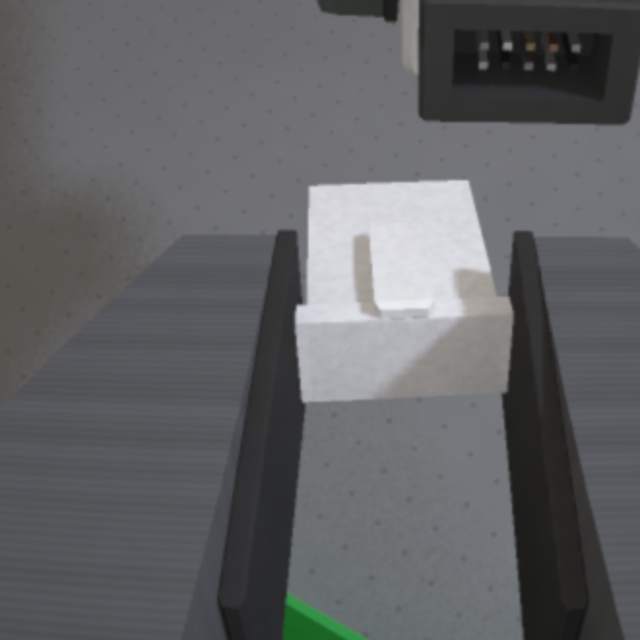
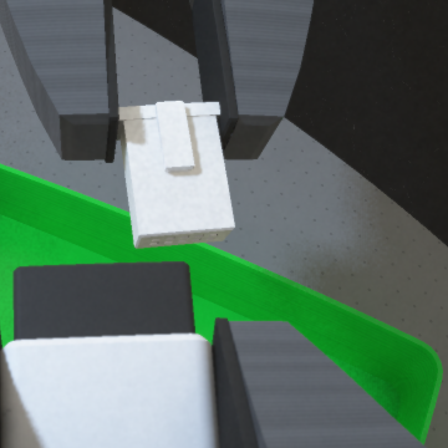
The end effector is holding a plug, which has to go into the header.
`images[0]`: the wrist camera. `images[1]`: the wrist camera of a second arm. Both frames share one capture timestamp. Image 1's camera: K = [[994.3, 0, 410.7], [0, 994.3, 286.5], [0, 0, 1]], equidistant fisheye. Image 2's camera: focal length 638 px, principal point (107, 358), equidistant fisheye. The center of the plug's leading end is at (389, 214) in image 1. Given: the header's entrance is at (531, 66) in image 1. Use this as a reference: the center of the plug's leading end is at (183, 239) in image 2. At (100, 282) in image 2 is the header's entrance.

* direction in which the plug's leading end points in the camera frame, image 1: [-0.08, -0.58, 0.81]
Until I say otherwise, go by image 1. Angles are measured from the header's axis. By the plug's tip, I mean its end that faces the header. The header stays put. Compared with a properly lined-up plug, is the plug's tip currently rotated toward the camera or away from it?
The tip is rotated 9.3° away from the camera.
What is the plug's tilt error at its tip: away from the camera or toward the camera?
The tip is off by 9.3° away from the camera.
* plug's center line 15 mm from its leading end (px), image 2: (168, 139)
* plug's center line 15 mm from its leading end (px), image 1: (401, 324)
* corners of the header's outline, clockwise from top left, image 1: (454, 29), (613, 34), (603, 101), (451, 97)
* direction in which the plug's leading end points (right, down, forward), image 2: [0.12, 0.99, -0.07]
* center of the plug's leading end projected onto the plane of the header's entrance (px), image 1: (390, 146)
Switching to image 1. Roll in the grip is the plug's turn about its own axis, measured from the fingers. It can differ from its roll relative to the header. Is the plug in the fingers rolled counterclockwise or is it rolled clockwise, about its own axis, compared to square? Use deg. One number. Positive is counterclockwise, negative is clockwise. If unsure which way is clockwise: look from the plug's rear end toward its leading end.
0.4
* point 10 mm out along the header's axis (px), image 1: (543, 135)
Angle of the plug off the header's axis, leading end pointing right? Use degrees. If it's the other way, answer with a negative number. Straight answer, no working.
-5.1
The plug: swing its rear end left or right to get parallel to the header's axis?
left
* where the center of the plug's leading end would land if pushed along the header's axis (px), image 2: (190, 304)
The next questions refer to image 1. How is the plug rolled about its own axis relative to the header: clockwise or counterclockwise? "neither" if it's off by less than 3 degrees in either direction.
neither
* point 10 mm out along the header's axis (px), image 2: (96, 206)
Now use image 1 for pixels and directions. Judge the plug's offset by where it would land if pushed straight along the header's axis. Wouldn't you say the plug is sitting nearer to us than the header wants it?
No
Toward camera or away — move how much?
7.8 mm toward the camera.
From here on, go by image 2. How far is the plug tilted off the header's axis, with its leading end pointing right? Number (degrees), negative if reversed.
3.0
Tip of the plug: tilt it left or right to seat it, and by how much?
Left by 3.0°
